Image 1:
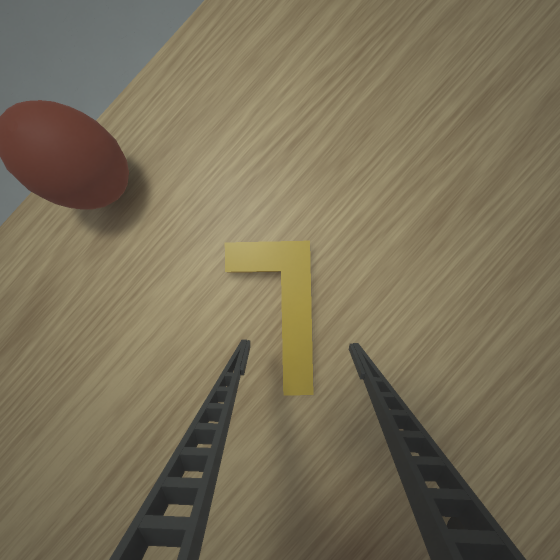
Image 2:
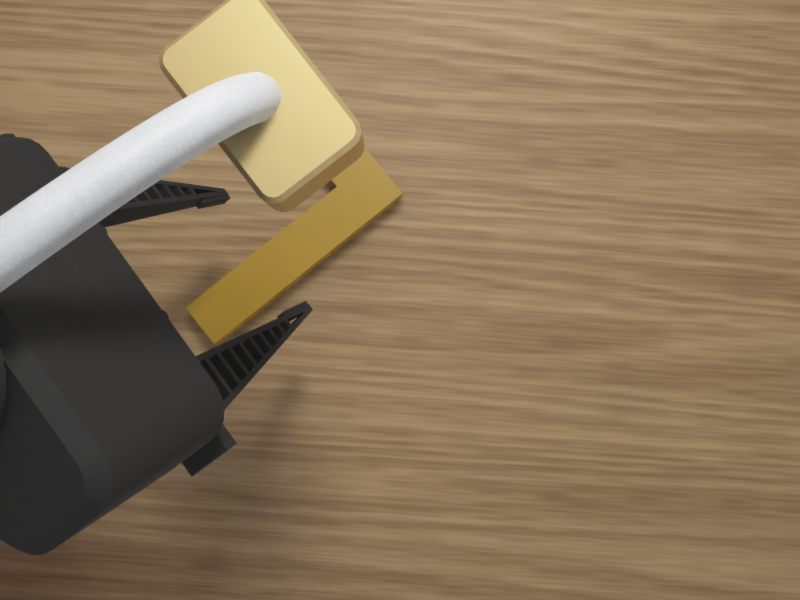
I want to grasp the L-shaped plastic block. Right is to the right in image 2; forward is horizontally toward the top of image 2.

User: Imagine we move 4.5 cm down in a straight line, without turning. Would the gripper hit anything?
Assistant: No.
